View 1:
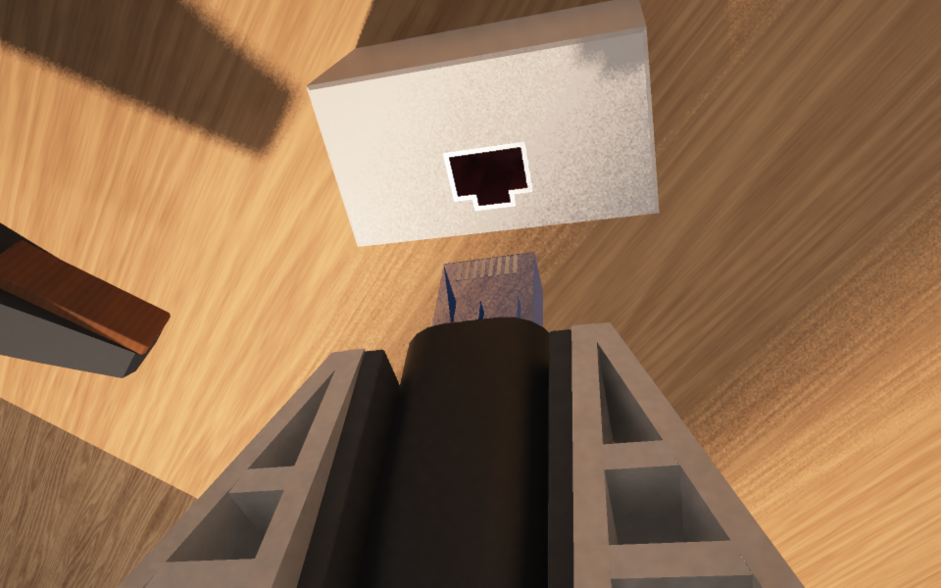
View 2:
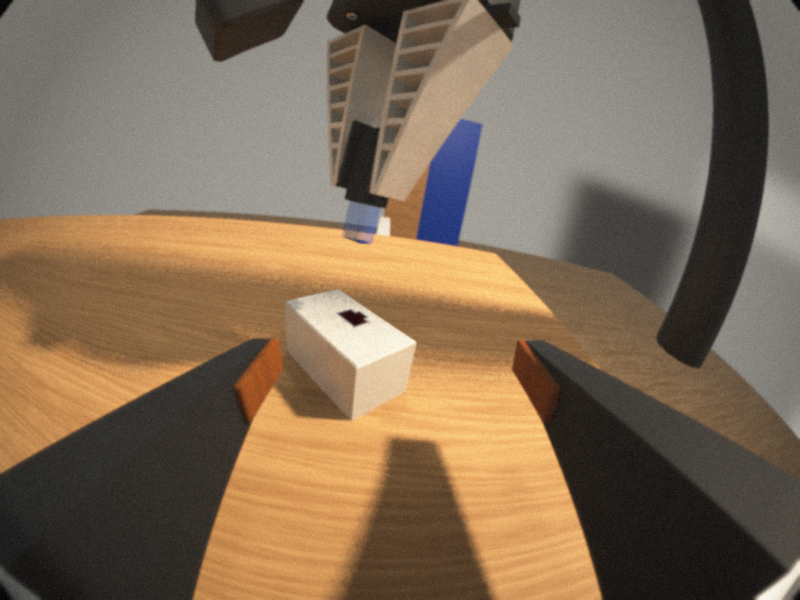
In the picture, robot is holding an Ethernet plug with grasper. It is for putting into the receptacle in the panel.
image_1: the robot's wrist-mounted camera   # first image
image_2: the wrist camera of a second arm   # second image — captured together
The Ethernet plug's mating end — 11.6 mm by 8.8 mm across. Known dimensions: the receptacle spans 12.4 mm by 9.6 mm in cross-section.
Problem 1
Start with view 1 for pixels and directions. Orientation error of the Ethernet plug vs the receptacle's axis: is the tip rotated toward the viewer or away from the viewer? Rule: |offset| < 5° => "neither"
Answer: toward
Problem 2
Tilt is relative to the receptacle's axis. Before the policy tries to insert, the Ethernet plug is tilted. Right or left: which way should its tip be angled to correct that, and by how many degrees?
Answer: Right, 6 degrees
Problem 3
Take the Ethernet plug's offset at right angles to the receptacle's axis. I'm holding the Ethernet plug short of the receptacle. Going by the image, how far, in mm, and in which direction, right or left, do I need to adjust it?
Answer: 5.2 mm, left
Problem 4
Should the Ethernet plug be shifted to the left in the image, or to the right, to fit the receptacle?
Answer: It should be shifted to the left.
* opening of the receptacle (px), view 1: (488,172)
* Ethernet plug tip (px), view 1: (494,276)
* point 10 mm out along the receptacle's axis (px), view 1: (479,196)
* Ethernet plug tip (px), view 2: (356,240)
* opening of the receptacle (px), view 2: (352,317)
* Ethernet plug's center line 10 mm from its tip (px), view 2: (362,216)
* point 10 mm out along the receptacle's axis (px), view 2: (354,296)
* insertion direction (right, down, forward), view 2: [-0.16, 0.89, 0.43]
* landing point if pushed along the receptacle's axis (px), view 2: (349,311)
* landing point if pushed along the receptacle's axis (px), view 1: (519,178)
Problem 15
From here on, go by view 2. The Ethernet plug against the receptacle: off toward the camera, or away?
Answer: away
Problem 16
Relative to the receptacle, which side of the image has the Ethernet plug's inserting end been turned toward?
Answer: Left
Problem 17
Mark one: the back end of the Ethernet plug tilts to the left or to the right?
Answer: right
